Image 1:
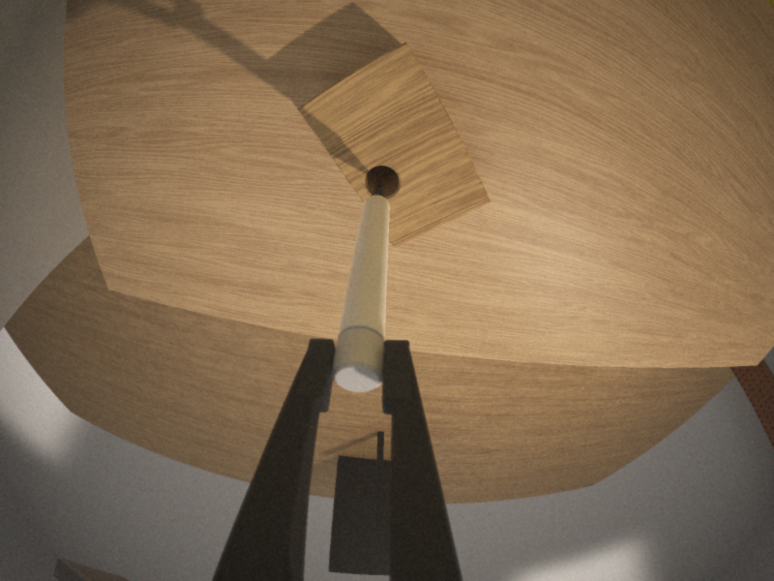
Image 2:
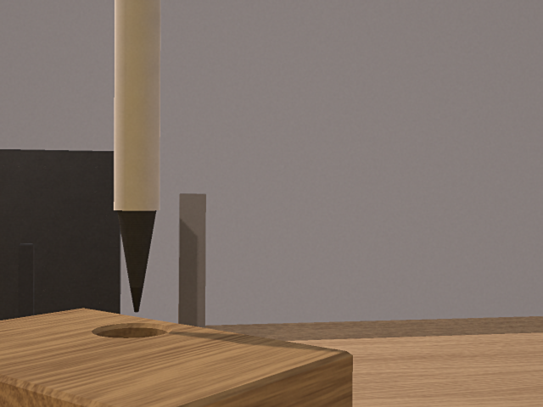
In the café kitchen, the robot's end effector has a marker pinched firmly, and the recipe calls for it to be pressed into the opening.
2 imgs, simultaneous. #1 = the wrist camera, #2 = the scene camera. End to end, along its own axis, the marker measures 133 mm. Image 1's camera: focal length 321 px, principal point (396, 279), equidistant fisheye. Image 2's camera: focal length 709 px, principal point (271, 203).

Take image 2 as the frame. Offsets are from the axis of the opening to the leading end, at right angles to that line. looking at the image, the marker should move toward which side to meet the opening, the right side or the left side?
the left side
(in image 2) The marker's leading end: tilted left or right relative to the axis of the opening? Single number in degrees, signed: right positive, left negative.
0
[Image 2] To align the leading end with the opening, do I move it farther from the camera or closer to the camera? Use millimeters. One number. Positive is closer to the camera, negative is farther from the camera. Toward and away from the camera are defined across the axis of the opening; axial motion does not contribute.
0.3
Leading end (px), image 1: (379, 185)
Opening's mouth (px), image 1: (381, 182)
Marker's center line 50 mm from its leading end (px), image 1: (374, 225)
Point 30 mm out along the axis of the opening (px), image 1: (379, 202)
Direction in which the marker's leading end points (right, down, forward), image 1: [0.00, -0.61, 0.79]
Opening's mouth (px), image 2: (132, 330)
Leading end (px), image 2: (136, 311)
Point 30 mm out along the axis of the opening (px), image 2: (132, 229)
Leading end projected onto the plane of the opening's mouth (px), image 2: (136, 329)
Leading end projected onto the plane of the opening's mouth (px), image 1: (379, 182)
